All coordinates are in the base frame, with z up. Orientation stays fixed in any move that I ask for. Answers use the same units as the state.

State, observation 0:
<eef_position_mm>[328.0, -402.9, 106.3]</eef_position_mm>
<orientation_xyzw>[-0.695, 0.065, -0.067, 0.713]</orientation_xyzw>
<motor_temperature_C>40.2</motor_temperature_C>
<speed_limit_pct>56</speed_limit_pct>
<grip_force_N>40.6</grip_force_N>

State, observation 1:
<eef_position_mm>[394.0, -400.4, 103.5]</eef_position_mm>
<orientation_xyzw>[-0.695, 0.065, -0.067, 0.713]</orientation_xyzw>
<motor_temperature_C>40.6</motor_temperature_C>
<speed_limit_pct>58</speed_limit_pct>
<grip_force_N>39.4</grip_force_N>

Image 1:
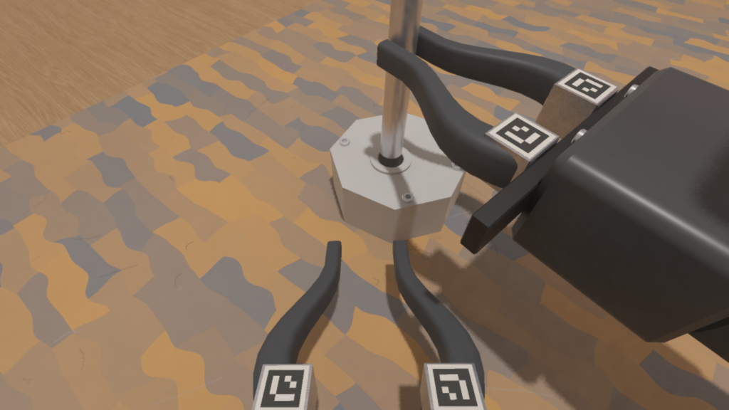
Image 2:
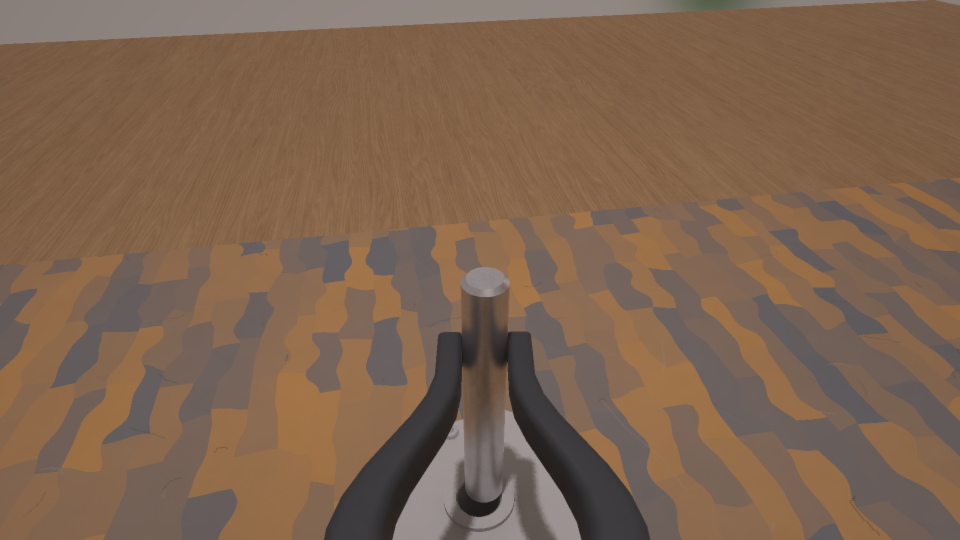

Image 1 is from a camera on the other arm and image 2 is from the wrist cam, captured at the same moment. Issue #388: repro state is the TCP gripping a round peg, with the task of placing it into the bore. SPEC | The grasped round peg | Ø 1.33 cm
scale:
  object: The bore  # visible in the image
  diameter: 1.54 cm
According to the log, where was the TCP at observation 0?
[328.0, -402.9, 106.3]

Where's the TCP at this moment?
[394.0, -400.4, 103.5]

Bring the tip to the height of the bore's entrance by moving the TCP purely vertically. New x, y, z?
[394.0, -400.4, 101.7]

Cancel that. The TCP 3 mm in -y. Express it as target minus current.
[0.0, -3.0, 0.0]
